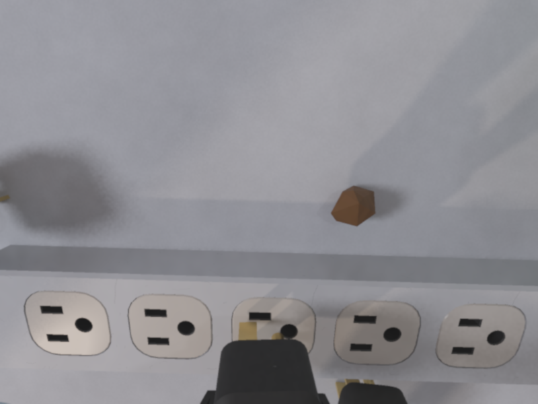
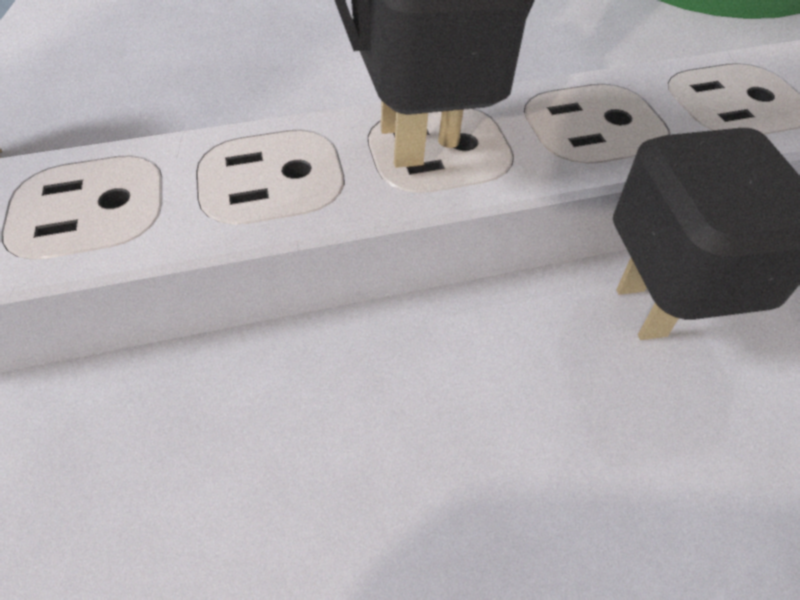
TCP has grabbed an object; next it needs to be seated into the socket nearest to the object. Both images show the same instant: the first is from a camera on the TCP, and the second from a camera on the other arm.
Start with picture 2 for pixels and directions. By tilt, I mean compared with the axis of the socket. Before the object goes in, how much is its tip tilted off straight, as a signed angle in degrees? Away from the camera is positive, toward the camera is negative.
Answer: -3°
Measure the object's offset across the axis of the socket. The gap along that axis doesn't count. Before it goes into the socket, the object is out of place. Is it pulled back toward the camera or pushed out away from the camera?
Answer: Pulled back
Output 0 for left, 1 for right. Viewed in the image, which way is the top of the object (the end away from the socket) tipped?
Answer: 1
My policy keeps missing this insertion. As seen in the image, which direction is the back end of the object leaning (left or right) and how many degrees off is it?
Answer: Right, 3 degrees
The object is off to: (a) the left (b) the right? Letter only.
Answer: a
